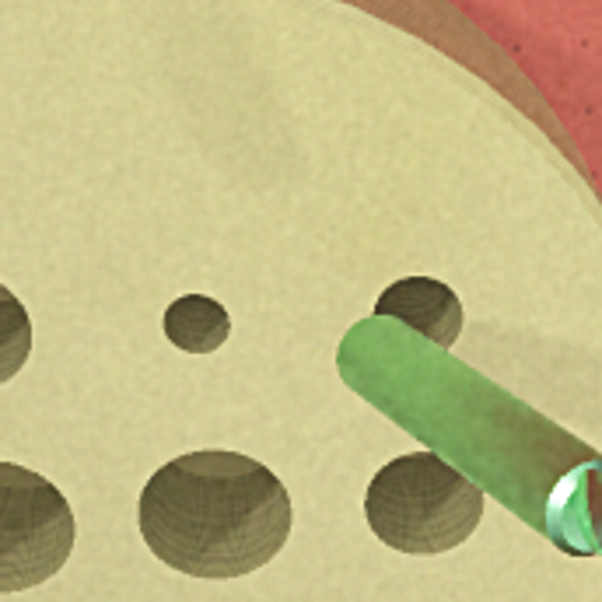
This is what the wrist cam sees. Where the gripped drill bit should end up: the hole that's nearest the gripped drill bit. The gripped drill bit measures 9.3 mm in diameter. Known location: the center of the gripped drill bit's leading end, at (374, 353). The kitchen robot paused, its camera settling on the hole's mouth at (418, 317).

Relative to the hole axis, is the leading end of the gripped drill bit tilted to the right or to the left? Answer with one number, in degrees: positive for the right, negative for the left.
-21

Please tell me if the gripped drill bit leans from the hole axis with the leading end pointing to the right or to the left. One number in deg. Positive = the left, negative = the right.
21

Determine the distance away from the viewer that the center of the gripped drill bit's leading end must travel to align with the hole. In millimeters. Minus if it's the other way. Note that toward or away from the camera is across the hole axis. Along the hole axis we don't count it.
2

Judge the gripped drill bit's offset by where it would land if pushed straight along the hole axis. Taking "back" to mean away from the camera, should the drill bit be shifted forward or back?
back

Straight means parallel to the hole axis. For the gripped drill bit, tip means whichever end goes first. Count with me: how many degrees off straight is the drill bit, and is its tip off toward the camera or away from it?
2 degrees, away from the camera.

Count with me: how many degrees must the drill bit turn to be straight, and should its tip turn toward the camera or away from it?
2 degrees, toward the camera.

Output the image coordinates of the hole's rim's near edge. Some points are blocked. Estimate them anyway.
(411, 276)

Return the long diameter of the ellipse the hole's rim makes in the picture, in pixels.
90

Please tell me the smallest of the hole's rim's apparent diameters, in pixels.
82

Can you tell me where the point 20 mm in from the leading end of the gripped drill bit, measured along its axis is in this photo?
(455, 411)

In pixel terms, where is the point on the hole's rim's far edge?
(425, 358)

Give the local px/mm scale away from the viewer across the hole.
8.1

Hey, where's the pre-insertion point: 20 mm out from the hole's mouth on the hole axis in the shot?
(433, 388)

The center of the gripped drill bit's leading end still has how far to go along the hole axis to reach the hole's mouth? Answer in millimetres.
13 mm

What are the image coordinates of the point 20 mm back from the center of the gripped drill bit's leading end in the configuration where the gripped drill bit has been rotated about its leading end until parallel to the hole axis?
(385, 433)

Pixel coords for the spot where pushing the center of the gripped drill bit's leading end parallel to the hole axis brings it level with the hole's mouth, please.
(367, 307)
